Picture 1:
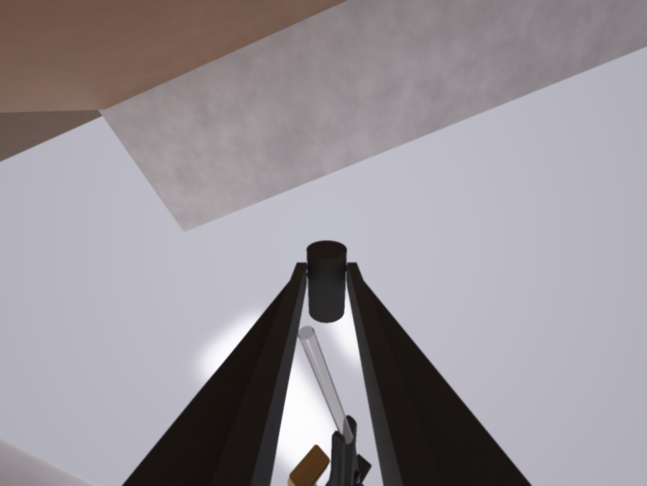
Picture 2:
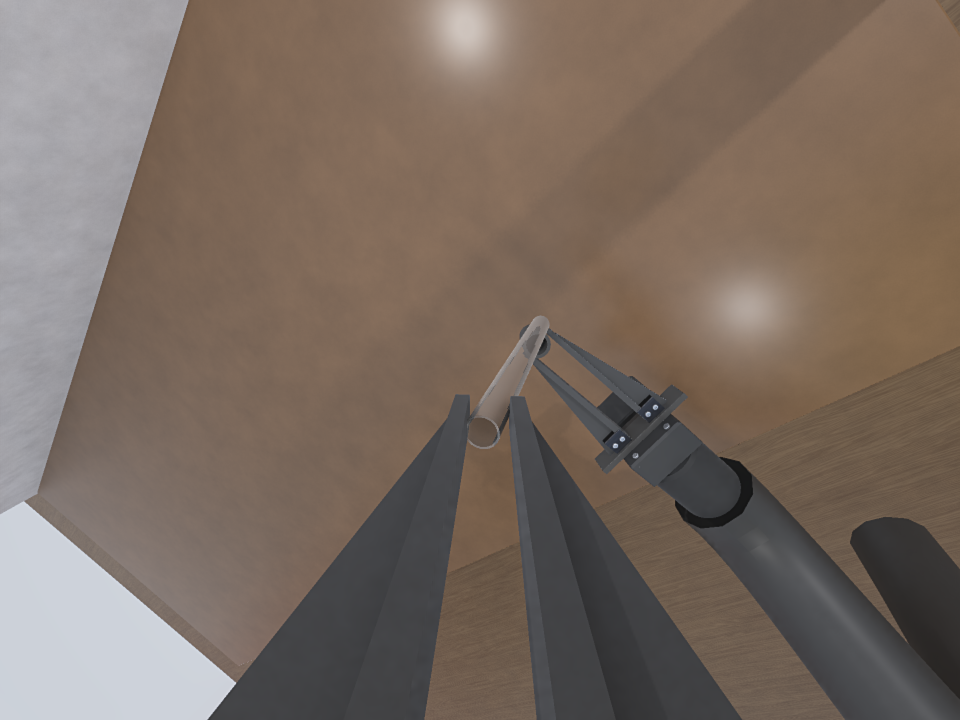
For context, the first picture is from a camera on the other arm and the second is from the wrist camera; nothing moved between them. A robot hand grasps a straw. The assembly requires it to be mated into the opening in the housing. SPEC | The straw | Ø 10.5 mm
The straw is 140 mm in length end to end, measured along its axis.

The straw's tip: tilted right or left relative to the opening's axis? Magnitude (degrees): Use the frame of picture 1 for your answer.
Left, 13°

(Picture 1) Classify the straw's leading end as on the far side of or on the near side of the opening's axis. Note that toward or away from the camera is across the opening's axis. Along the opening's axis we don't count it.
Far side

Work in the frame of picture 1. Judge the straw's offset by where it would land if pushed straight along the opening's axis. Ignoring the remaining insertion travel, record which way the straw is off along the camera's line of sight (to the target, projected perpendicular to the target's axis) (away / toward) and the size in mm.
Away, 13.0 mm

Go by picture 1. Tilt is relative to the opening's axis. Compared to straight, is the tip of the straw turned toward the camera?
Yes
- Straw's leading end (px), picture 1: [305, 332]
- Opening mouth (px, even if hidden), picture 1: [326, 310]
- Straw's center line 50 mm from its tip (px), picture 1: [324, 379]
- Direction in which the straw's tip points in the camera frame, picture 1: [-0.22, -0.83, -0.52]
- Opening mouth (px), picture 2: [536, 344]
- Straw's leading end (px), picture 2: [540, 324]
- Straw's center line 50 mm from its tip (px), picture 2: [528, 346]
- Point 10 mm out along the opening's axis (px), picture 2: [538, 347]
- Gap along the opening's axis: 27.3 mm
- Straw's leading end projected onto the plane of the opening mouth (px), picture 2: [535, 318]
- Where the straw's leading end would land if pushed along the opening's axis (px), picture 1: [304, 296]

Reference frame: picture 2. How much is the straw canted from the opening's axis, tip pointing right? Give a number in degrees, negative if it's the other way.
+13

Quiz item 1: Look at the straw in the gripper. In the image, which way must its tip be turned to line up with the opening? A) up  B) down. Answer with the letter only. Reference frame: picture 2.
B

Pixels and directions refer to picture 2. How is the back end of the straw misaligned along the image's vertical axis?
Tilted down
